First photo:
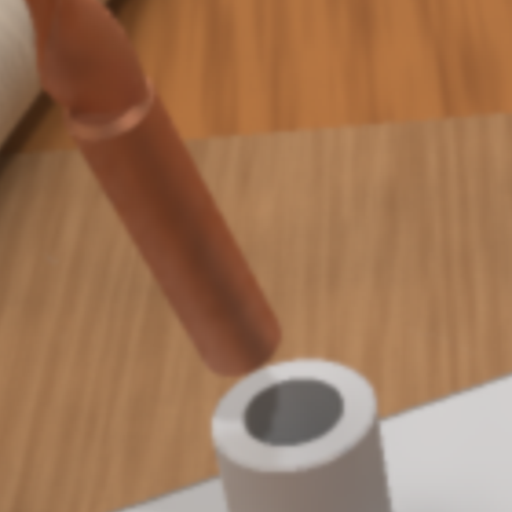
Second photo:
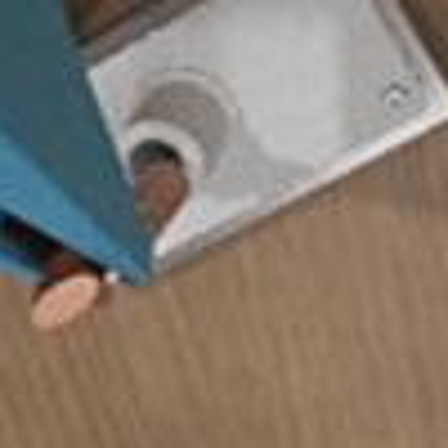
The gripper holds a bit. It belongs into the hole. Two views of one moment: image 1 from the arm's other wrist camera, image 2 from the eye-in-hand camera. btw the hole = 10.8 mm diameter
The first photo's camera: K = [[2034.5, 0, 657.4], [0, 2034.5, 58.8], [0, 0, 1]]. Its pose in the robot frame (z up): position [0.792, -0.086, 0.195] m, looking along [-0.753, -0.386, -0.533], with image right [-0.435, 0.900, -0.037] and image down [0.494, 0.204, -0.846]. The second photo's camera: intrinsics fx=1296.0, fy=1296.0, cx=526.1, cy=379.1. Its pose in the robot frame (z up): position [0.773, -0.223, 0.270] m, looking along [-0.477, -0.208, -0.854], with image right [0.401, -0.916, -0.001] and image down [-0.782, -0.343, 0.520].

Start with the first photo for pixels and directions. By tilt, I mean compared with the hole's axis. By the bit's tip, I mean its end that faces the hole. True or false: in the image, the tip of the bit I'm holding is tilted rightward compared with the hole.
True
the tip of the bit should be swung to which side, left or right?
left
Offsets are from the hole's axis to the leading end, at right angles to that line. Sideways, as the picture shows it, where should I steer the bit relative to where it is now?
Further right
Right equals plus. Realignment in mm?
3.8 mm
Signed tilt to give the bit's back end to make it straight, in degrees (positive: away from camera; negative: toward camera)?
+11°
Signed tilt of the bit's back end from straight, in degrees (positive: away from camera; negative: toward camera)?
-11°
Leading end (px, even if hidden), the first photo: (244, 347)
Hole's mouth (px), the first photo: (293, 411)
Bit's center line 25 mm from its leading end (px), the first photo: (159, 195)
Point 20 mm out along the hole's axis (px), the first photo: (267, 263)
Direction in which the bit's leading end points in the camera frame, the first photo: [0.18, 0.68, 0.71]
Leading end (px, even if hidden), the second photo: (166, 185)
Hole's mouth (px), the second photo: (156, 167)
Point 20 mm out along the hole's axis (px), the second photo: (127, 212)
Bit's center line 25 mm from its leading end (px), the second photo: (145, 209)
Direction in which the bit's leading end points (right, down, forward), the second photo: [-0.13, -0.29, 0.95]
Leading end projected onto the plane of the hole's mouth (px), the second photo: (178, 165)
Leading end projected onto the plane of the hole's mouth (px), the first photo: (256, 413)
